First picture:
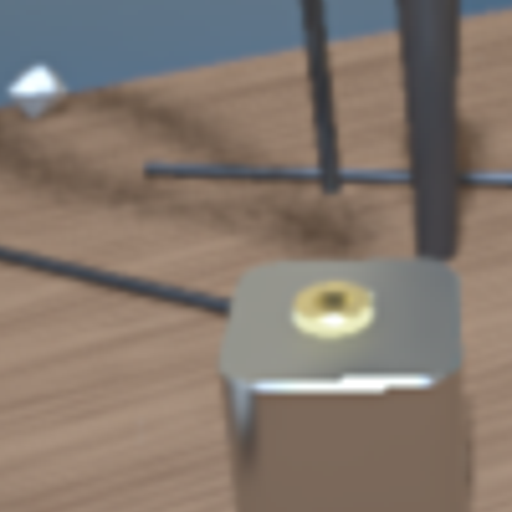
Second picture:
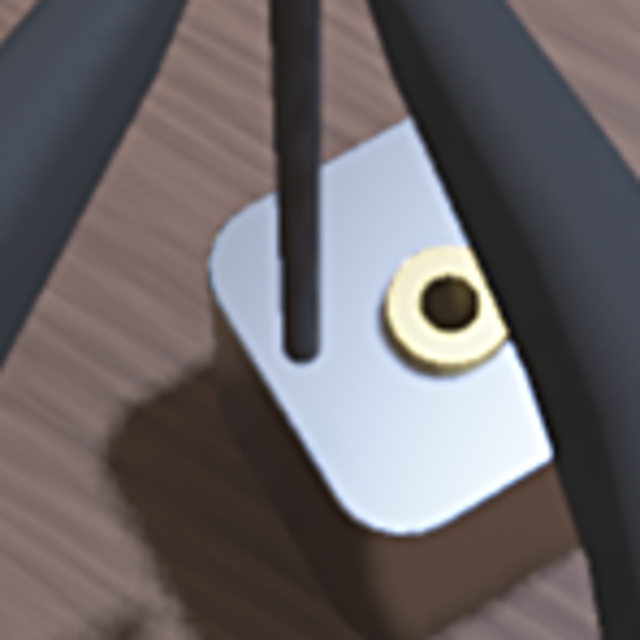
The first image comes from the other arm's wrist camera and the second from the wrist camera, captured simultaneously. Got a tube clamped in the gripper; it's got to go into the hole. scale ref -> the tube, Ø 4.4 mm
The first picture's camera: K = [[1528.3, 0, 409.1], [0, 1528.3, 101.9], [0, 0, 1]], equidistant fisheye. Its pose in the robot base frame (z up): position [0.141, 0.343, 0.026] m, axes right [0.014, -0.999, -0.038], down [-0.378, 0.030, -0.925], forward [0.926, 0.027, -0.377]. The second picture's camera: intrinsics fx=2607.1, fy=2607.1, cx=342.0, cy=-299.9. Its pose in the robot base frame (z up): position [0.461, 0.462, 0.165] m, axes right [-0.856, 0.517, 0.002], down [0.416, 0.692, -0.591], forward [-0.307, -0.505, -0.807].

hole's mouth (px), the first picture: (332, 300)
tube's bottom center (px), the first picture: (332, 190)
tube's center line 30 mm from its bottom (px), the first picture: (316, 43)
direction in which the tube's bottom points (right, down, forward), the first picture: [0.08, 0.93, 0.36]
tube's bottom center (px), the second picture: (301, 345)
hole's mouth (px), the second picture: (450, 303)
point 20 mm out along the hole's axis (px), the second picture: (456, 228)
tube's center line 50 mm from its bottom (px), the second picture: (297, 154)
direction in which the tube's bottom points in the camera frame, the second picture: [-0.01, 0.55, 0.83]
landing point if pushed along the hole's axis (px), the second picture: (303, 393)
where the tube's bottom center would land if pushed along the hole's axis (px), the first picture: (336, 251)

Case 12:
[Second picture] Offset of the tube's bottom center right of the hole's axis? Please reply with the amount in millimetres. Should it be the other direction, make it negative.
-16.1

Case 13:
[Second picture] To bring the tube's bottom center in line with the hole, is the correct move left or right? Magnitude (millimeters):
right, 16.1 mm

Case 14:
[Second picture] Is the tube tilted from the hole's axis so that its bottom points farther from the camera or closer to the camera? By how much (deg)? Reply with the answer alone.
farther, 3 degrees

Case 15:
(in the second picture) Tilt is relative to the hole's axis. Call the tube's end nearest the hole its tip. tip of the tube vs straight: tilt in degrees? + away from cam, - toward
+3°

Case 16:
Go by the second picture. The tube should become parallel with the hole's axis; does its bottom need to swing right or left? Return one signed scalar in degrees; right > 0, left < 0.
0

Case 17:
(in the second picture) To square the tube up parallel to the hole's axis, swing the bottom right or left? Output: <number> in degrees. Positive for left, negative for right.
0

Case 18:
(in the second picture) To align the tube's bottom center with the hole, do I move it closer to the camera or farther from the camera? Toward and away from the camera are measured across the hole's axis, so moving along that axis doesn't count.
farther

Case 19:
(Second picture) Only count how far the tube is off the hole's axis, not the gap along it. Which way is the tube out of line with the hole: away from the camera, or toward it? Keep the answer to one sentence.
It is out of line toward the camera.
